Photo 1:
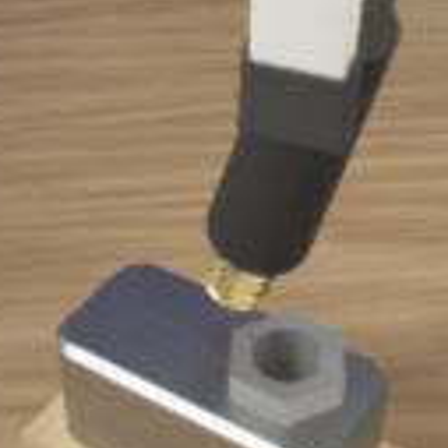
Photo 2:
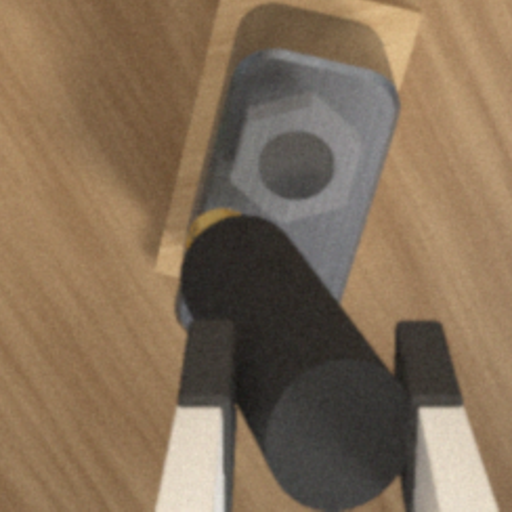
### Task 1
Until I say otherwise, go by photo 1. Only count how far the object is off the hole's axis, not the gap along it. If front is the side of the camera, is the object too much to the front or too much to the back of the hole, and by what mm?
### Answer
Too much to the back, 20.4 mm.
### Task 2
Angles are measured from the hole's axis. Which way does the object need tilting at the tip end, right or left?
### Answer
Right
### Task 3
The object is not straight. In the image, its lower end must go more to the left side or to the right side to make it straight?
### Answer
right
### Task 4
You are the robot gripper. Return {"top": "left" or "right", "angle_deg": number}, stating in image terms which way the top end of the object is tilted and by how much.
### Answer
{"top": "right", "angle_deg": 11.6}
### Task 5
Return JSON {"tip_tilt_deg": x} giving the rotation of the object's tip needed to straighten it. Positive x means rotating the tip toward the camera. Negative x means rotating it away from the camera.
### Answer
{"tip_tilt_deg": 17.3}
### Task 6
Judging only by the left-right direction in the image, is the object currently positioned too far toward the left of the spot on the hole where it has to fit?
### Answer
Yes
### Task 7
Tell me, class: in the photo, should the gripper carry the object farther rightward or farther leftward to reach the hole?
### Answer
It should carry it farther rightward.
